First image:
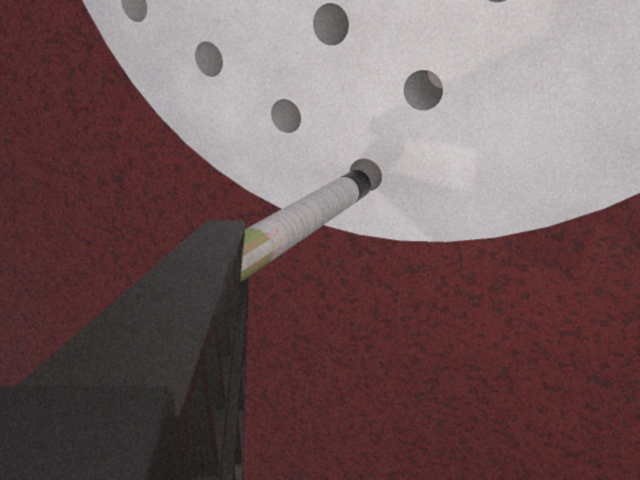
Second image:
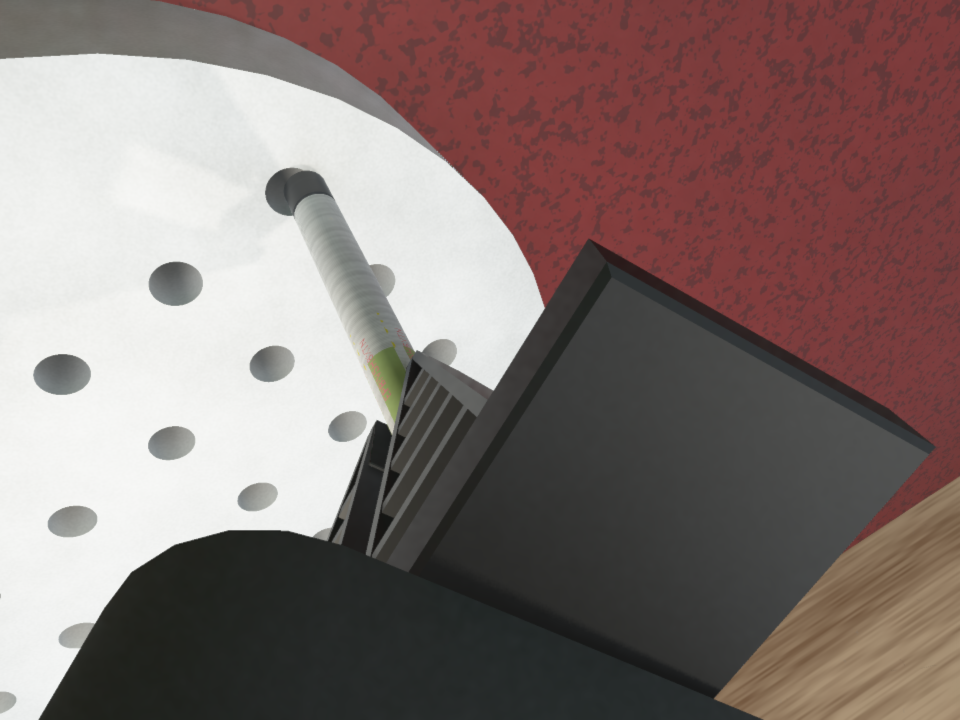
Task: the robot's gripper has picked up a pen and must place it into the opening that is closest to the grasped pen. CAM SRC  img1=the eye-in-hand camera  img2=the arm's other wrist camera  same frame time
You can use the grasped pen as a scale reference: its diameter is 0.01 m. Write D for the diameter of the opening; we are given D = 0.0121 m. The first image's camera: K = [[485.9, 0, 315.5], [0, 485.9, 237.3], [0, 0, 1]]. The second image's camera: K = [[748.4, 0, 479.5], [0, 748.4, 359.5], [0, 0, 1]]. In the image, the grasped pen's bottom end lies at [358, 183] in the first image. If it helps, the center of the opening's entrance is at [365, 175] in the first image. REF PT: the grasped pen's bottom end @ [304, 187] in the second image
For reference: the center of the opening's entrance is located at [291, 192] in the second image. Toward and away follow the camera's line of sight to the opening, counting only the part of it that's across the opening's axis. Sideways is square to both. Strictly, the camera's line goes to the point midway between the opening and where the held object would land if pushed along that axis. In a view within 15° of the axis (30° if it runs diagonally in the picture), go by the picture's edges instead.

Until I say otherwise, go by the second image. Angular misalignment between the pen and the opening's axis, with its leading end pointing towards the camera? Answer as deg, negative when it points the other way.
7
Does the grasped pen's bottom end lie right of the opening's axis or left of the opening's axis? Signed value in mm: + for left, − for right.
-3.1
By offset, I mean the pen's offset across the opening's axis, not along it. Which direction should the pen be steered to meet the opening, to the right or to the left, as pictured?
It should be steered to the left.
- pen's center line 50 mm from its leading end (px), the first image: [280, 231]
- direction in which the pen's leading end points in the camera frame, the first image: [0.48, -0.34, 0.81]
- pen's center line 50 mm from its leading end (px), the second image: [371, 325]
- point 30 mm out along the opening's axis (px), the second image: [325, 252]
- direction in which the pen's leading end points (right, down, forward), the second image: [-0.40, -0.67, 0.62]
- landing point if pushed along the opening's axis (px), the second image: [302, 184]
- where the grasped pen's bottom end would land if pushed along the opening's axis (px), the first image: [360, 181]
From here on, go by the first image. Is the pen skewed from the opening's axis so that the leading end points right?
yes
